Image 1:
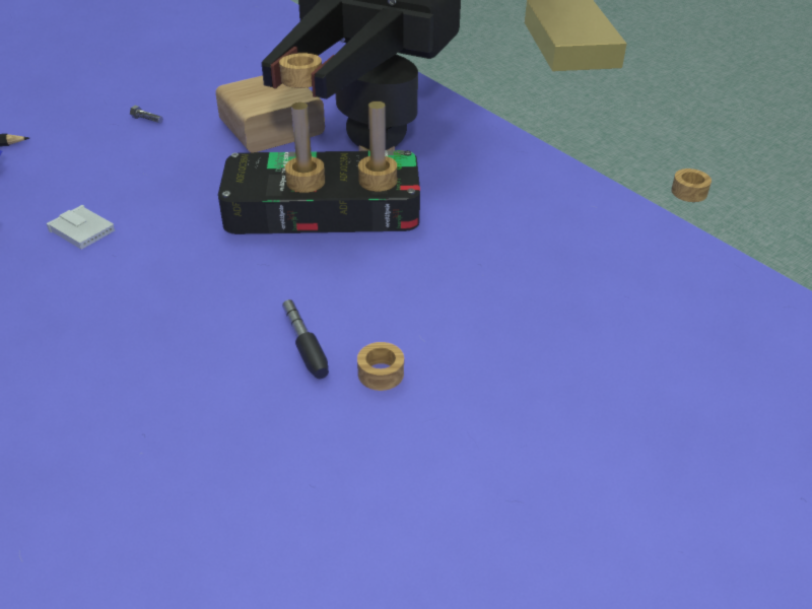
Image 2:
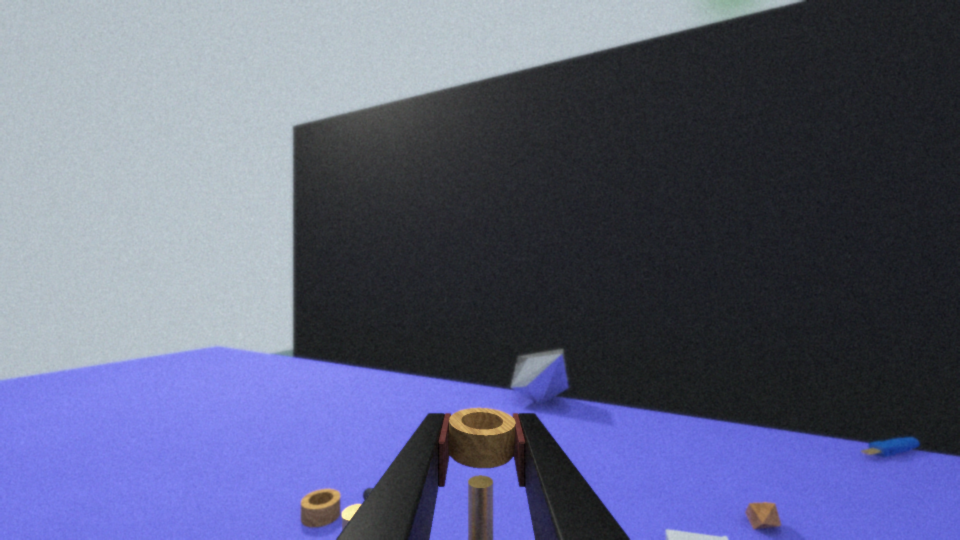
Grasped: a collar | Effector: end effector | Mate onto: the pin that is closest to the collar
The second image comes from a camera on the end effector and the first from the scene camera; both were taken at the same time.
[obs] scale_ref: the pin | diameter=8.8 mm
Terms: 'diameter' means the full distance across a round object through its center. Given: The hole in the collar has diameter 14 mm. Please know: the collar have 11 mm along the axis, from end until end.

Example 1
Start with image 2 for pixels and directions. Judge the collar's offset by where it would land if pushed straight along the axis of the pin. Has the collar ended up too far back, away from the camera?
No

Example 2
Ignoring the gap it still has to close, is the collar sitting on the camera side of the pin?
Yes

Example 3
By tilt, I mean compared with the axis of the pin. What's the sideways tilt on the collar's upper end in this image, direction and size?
Right, 2°

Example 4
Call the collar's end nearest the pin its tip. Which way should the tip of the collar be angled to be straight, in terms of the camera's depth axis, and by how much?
Toward the camera, 3°

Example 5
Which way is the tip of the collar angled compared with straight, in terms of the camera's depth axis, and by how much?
Away from the camera, 3°
